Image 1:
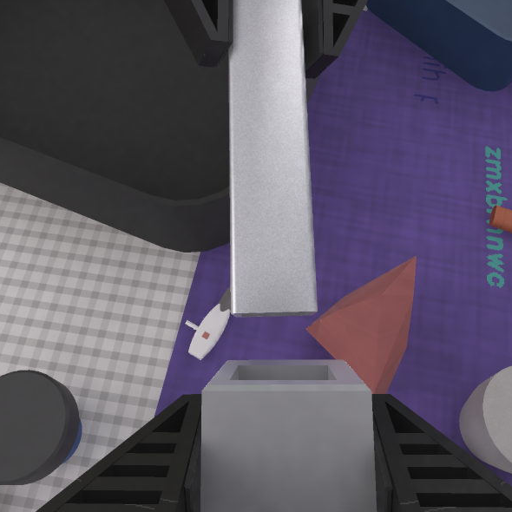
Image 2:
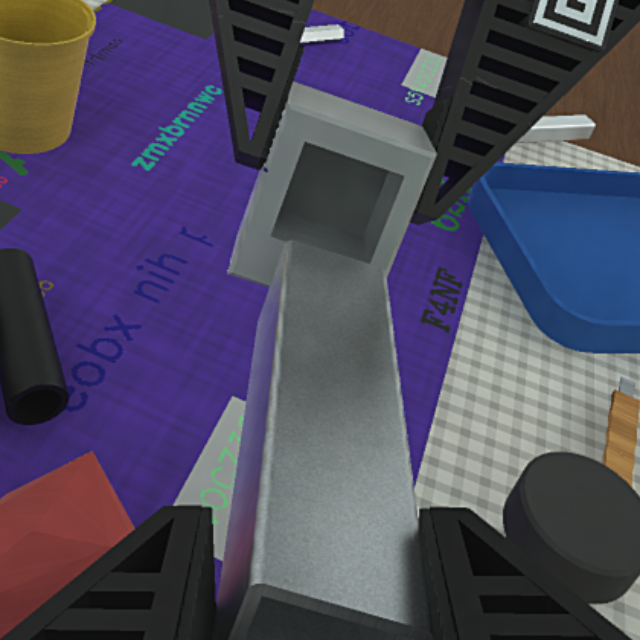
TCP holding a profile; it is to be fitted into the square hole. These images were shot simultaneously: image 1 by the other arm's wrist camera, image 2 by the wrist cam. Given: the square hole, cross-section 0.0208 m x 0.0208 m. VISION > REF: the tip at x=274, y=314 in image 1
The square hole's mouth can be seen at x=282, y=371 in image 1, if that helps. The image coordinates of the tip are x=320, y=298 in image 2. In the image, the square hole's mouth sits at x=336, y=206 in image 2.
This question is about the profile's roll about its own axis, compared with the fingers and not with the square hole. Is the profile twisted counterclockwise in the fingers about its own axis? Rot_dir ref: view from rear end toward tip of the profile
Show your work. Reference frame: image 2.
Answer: Across its tip, its midline runs from x=270, y=283 to x=370, y=314
Square in the fingers, that would run from x=268, y=298 to x=373, y=299
So it's rolled about 19° clockwise
Final answer: no
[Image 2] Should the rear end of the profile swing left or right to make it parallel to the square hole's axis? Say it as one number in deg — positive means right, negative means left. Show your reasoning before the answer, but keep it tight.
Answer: Tip at x=320, y=298
50 mm back along its center line: x=318, y=469
If it were straight, that would be at x=322, y=441
The difference has a component of 5.0 px left
At about 7.21 px/mm, that's 5.0 / 7.21 = 0.7 mm
Its rear end leans asin(0.7 / 50) = 1° that way, so its tip points right
Final answer: 1
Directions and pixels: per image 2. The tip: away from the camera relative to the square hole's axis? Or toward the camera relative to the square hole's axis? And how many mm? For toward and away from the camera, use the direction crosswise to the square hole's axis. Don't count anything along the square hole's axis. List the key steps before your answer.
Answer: Image 2: tip at x=320, y=298, square hole at x=336, y=206
Image 1: tip at x=274, y=314, square hole at x=282, y=371
Let g be the gap along the axis, d the offset away from image 2's camera, and s the offset to the right in image 2
s ≈ -3.7 mm
In image 2 it looks 17.3 mm out along the axis: 0.3 g + 0.95 d + 0.03 s = 17.3
In image 1 it looks 13.4 mm out along the axis: 0.99 g + 0.13 d - 0.05 s = 13.4
Solving: g = 11.4 mm, d = 14.7 mm
Final answer: 14.7 mm away
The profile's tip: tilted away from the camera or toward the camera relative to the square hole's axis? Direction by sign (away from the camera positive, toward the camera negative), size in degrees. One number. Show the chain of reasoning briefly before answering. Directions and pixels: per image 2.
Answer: If it were straight, the profile would be seen about 23° from end-on
It's seen about 28° from end-on
Its rear end leans 28 - 23 = 5° away from the camera, so its tip points toward the camera
Final answer: -5
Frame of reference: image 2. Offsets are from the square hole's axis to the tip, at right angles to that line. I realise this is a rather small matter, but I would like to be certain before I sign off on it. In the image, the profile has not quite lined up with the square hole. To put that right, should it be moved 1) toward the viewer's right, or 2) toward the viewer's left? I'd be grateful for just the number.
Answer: 1
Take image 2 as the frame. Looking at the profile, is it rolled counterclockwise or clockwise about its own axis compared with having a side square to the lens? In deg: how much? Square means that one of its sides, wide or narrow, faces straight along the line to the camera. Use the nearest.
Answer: 17° clockwise
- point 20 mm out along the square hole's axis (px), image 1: x=281, y=277
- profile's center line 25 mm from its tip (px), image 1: x=271, y=215
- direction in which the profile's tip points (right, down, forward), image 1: [0.02, 0.96, -0.26]
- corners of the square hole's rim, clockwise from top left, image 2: x=304, y=141, x=404, y=176, x=367, y=269, x=270, y=236
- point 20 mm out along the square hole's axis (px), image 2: x=338, y=240
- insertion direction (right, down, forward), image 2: [0.05, -0.25, 0.97]
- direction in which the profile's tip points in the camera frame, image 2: [0.06, -0.34, 0.94]
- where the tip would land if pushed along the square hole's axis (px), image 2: x=320, y=276
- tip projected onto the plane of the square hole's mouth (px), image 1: x=274, y=362
